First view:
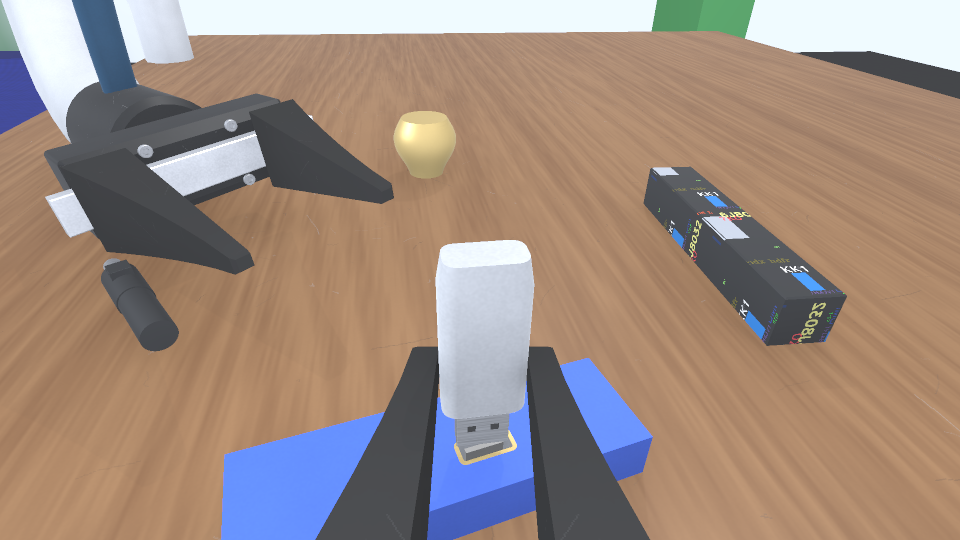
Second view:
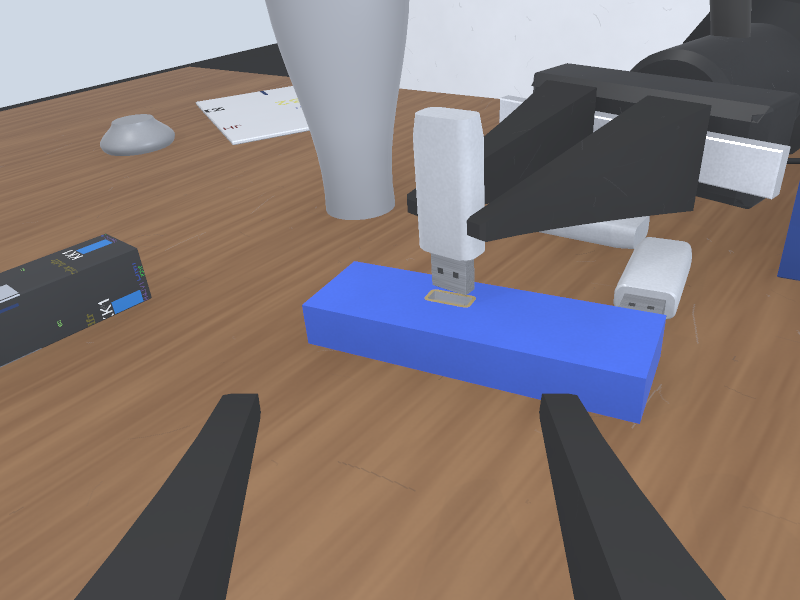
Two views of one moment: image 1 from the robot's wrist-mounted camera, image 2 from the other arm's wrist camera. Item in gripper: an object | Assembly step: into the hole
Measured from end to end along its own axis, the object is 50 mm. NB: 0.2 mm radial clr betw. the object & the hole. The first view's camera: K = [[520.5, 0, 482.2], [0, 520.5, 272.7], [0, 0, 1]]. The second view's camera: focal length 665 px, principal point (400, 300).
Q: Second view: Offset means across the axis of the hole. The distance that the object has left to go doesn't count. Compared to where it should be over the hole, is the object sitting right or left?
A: right
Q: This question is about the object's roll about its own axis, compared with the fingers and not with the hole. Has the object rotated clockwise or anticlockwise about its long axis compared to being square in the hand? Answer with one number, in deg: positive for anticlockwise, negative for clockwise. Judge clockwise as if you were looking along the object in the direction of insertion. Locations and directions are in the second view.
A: 9
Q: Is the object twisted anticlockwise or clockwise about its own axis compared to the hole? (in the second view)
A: clockwise
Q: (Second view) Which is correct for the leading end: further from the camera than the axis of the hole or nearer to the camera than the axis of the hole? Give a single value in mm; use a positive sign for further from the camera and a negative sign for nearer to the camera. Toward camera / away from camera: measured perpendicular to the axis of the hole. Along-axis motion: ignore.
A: -0.5
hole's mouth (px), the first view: (485, 446)
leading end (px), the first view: (481, 436)
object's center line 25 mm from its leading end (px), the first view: (482, 356)
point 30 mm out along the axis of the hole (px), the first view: (488, 350)
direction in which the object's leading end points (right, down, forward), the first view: [-0.02, 0.84, 0.54]
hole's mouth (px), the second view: (450, 298)
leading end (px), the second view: (453, 287)
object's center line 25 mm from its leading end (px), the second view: (450, 206)
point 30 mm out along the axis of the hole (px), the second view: (446, 201)
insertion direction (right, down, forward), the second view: [0.07, 0.87, 0.50]
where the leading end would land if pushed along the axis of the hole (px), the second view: (453, 298)
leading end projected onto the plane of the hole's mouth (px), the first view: (480, 447)
